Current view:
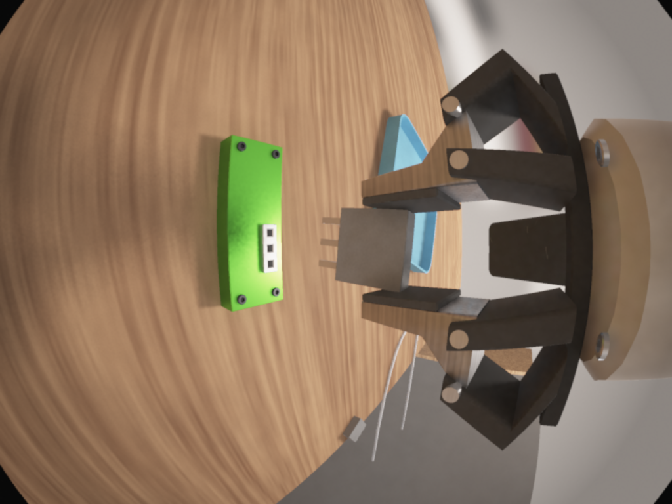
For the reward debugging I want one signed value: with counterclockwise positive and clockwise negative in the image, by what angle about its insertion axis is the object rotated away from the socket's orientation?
-3.4°

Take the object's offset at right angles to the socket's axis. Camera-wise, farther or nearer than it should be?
Nearer

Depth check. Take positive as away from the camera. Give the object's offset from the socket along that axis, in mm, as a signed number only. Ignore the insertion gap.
-6.9

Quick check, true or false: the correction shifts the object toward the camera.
False

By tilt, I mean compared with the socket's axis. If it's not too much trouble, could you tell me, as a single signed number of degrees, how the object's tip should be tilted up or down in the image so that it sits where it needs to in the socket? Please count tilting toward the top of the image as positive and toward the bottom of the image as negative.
-3.4°

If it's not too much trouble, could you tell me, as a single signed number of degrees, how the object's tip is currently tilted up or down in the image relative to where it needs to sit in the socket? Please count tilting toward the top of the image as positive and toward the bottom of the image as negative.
+3.4°

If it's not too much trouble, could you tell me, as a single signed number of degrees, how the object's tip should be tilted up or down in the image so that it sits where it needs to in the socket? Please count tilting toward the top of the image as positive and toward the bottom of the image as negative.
-3.4°

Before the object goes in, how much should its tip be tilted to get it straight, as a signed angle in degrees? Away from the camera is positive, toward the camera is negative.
+6.2°

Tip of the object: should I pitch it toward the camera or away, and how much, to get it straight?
Away, 6.2°

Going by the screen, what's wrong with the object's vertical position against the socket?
It's high

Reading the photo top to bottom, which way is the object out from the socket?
Toward the top
